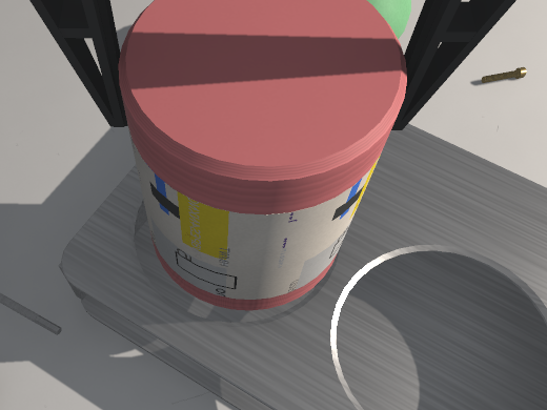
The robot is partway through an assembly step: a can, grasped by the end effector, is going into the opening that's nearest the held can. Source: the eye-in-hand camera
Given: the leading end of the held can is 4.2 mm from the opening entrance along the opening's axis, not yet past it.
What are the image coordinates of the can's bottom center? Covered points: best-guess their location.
(245, 227)
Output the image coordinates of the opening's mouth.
(234, 228)
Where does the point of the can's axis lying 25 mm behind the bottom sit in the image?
(250, 181)
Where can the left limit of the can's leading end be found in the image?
(158, 221)
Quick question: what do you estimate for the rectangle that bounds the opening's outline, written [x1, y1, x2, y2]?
[133, 148, 334, 321]
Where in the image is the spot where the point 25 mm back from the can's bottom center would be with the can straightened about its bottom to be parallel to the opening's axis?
(249, 181)
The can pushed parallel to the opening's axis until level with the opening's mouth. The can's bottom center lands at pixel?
(244, 234)
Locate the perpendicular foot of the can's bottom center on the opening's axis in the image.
(234, 222)
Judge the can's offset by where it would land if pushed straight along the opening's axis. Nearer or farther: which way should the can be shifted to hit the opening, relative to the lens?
Farther
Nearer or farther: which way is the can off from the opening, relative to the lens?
Nearer
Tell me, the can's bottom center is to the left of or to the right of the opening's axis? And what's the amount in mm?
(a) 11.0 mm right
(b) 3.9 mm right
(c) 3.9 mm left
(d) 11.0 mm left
b
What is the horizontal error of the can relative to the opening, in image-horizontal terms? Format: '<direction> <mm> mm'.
right 3.9 mm
